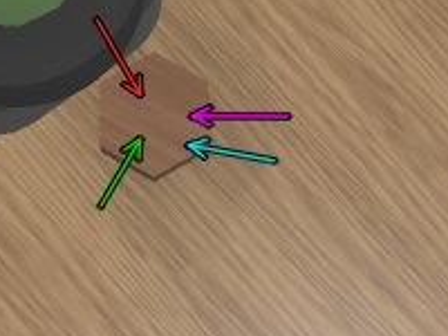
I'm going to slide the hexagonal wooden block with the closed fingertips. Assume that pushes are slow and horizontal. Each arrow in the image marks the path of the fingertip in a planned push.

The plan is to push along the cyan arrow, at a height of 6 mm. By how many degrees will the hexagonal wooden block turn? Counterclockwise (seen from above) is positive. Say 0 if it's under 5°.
-15
